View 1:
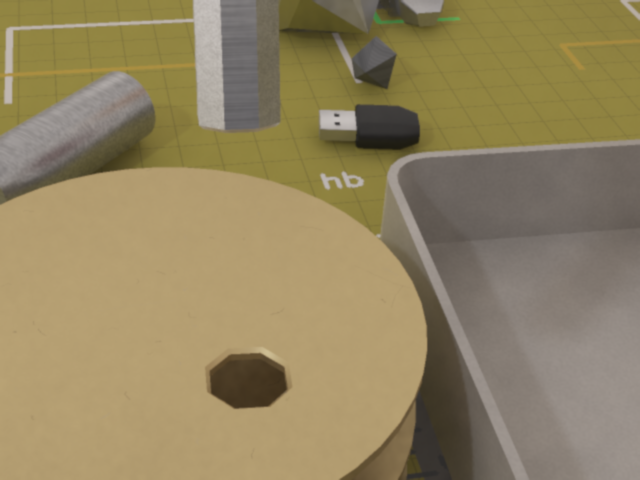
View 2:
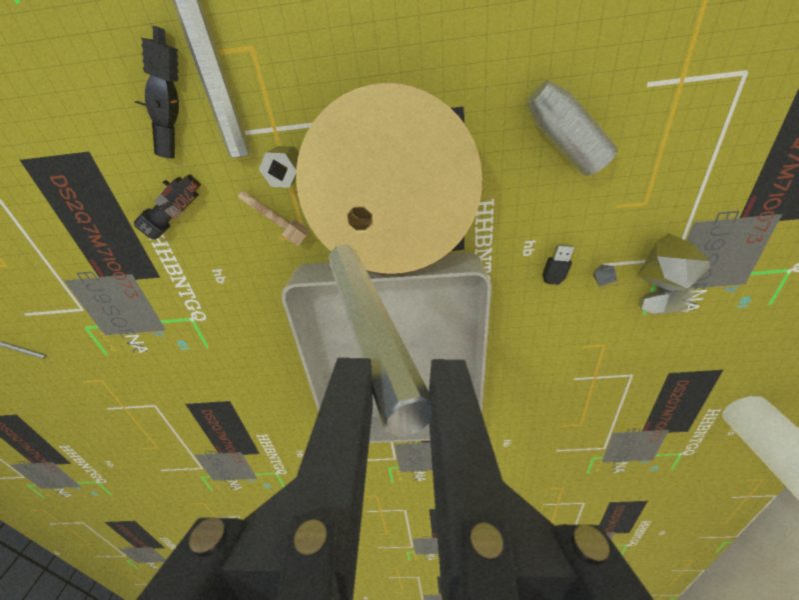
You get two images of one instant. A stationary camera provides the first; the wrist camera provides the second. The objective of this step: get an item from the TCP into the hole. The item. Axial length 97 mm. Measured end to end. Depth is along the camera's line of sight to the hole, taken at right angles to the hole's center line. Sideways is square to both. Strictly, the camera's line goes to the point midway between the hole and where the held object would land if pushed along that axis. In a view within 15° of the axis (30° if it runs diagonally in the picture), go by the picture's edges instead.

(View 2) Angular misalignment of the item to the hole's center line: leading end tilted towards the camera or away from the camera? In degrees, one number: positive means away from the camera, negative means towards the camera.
8

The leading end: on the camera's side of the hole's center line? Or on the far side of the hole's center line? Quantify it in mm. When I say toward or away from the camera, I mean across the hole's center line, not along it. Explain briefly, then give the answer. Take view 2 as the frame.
View 2: leading end at (342, 257), hole at (359, 219)
View 1: leading end at (238, 124), hole at (248, 376)
Let g be the gap along the axis, d the offset away from view 2's camera, and s the offset to the right in view 2
s ≈ -2.2 mm
In view 2 it looks 19.1 mm out along the axis: 0.36 g + 0.93 d + 0.01 s = 19.1
In view 1 it looks 39.9 mm out along the axis: 0.71 g - 0.2 d + 0.68 s = 39.9
Solving: g = 57.8 mm, d = -1.8 mm
Answer: 1.8 mm to the camera's side

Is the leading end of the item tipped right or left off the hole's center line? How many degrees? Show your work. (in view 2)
Leading end at (342, 257)
50 mm back along its center line: (366, 313)
If it were straight, that would be at (321, 320)
The difference has a component of 40.9 px right
At about 2.86 px/mm, that's 40.9 / 2.86 = 14.3 mm
Its back end leans asin(14.3 / 50) = 17° that way, so its leading end points left
Answer: 17° left

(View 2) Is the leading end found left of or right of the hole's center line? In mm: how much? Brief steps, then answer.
Leading end at (342, 257), hole at (359, 219)
Gap along the axis ≈ 57.8 mm
Pushed straight in, it lands at (357, 215)
Its miss has a component of 3.6 px left
Scale that way ≈ 1.65 px/mm
Offset = 3.6 / 1.65 = 2.2 mm
Answer: 2.2 mm left

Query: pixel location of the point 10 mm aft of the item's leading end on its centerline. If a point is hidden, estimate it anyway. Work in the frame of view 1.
(237, 61)

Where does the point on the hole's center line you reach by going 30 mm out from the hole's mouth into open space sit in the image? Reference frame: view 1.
(251, 255)

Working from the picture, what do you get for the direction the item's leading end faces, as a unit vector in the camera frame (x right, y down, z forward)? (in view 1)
[0.01, 0.95, 0.32]

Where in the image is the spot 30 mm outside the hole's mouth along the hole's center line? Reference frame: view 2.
(353, 239)

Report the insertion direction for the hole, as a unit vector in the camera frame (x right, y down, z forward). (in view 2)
[0.01, -0.55, 0.84]

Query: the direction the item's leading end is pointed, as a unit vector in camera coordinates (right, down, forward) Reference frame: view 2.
[-0.30, -0.50, 0.81]

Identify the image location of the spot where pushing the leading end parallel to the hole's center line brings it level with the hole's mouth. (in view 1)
(235, 382)

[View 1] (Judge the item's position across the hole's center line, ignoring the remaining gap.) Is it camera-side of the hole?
Yes.
